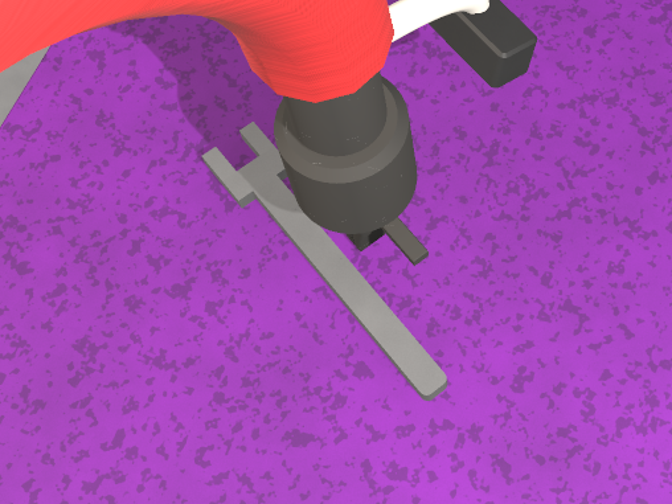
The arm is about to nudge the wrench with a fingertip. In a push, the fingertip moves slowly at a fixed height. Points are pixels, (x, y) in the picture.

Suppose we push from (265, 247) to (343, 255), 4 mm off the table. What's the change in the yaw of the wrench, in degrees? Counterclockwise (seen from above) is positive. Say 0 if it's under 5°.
0
